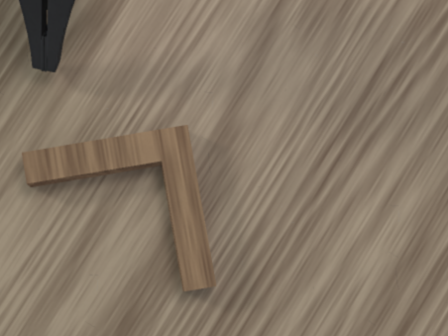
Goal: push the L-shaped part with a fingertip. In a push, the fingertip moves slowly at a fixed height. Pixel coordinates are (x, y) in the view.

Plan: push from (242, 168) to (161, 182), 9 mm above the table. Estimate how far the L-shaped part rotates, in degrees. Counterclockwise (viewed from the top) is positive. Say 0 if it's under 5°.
0

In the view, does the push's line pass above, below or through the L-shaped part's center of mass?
Through it

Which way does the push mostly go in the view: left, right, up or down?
left
